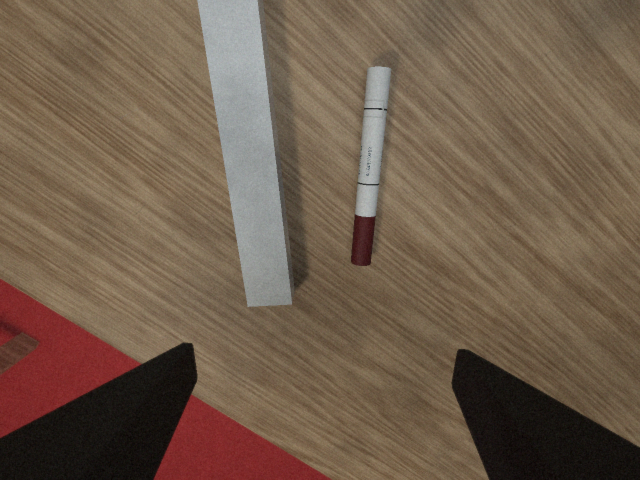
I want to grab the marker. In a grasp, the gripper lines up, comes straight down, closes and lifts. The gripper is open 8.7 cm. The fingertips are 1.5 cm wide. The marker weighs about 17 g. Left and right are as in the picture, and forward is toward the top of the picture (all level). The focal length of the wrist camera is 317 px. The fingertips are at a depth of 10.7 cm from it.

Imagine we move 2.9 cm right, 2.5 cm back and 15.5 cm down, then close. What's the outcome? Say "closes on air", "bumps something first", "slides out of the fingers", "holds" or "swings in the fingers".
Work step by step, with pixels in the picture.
Open fingertips: (308, 258) and (414, 260)
Their height above the table: 0.4 cm
Way in: clear.
The fingers overlap it by 1.3 cm from their tips.
Width at the pads: 1.5 cm
Once gripped, the pads press on it head-on.
Weight: about 17 g
Center of mass: (369, 175), 6.7 cm horizontally from the middle of where it's gripped
The pads can hold that.
Answer: holds
